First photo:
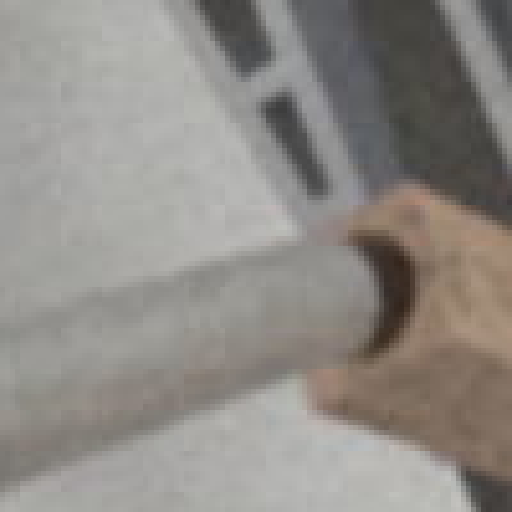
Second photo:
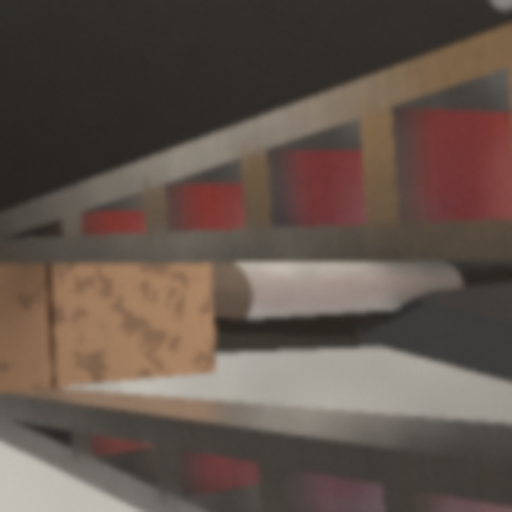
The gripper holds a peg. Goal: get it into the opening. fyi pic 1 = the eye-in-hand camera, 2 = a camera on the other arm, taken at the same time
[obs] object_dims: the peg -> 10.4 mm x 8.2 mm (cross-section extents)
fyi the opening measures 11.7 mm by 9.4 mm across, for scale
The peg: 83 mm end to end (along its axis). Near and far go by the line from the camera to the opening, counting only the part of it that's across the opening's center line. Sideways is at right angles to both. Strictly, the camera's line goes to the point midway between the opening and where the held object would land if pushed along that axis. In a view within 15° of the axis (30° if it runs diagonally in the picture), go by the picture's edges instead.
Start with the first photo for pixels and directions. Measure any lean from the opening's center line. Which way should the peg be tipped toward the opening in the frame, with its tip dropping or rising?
dropping
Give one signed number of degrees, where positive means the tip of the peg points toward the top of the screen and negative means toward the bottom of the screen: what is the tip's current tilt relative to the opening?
18
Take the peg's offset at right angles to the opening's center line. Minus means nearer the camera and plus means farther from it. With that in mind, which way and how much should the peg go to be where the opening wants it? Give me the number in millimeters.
+3.7 mm
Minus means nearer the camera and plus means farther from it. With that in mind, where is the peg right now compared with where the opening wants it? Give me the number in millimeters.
-3.7 mm
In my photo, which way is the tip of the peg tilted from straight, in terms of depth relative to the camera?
Away from the camera
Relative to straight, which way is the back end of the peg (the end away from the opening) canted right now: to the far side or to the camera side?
Camera side
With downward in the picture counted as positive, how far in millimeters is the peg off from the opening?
+1.4 mm
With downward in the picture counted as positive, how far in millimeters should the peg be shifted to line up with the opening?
-1.4 mm
